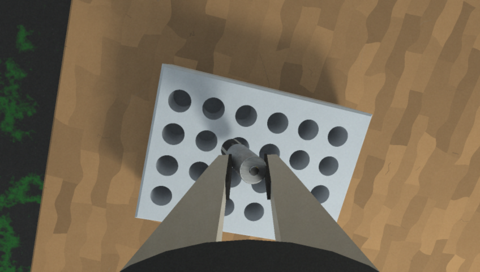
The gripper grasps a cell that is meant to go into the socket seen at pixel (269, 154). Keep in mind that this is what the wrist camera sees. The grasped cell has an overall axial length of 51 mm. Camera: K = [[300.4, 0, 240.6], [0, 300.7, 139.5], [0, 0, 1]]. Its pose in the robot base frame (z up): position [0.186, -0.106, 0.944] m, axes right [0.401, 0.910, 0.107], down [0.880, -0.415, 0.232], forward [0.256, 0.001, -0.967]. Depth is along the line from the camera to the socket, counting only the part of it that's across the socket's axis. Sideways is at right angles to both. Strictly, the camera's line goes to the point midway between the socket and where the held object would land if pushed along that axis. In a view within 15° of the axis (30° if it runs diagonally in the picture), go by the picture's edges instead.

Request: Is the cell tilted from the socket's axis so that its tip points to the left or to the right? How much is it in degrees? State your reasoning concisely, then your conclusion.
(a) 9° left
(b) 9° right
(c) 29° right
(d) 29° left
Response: Tip at (231, 149)
50 mm back along its center line: (253, 170)
If it were straight, that would be at (239, 176)
The difference has a component of 15.1 px to the right
At about 2.02 px/mm, that's 15.1 / 2.02 = 7.5 mm
Its tail end leans asin(7.5 / 50) = 9° that way, so its tip points to the left
Answer: a

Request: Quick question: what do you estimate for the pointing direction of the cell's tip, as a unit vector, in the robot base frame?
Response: [-0.01, -0.15, -0.99]

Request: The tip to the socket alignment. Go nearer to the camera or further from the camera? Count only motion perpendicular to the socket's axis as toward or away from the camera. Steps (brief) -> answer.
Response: Tip at (231, 149), socket at (269, 154)
Gap along the axis ≈ 11.7 mm
Pushed straight in, it lands at (230, 145)
Its miss has a component of 26.0 px nearer to the camera
Scale that way ≈ 1.37 px/mm
Offset = 26.0 / 1.37 = 19.0 mm
Answer: further

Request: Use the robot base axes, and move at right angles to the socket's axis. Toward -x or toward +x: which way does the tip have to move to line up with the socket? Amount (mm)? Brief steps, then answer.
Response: Move to the right ≈ 21.4 mm, along [-0.05, 1.00, 0.00]
Move further from the camera ≈ 19.0 mm, along [1.00, 0.05, 0.00]
x: 21.4 × -0.05 + 19.0 × 1.0 = 17.9 mm
Answer: 17.9 mm +x

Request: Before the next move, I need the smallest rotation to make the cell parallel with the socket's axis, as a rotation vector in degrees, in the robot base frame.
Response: [9, -1, 0]

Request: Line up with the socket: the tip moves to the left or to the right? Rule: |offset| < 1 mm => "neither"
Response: right

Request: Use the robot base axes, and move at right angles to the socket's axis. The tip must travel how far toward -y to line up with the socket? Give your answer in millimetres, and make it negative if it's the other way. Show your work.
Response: Move to the right ≈ 21.4 mm, along [-0.05, 1.00, 0.00]
Move further from the camera ≈ 19.0 mm, along [1.00, 0.05, 0.00]
y: 21.4 × 1.0 + 19.0 × 0.05 = 22.3 mm
Answer: -22.3
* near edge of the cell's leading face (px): (226, 140)
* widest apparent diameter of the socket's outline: 21 px
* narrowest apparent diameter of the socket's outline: 20 px
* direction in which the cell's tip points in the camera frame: [-0.25, -0.18, 0.95]
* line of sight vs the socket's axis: 20°
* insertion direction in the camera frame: [-0.11, -0.23, 0.97]
